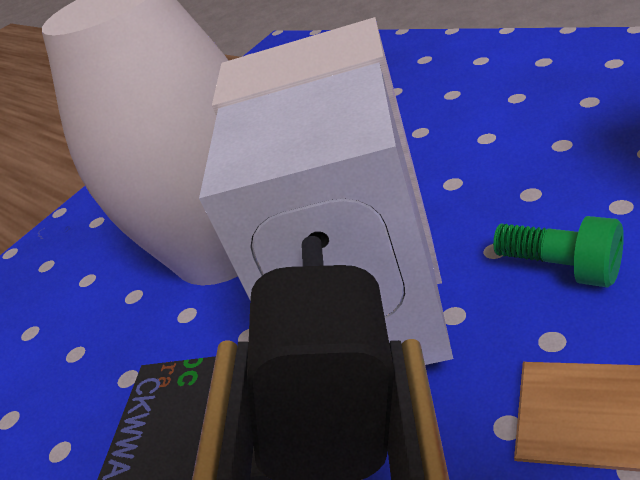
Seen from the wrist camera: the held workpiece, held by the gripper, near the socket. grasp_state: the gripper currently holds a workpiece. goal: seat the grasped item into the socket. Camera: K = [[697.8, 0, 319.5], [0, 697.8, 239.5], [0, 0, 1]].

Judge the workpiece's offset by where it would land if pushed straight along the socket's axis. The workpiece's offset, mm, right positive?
-4.1 mm
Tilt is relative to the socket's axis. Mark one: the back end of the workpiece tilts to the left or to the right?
right
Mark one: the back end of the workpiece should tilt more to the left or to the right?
left
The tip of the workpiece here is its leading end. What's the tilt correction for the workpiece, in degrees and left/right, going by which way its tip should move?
2° right
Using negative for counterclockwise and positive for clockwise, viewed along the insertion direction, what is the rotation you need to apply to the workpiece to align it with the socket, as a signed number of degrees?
-17°
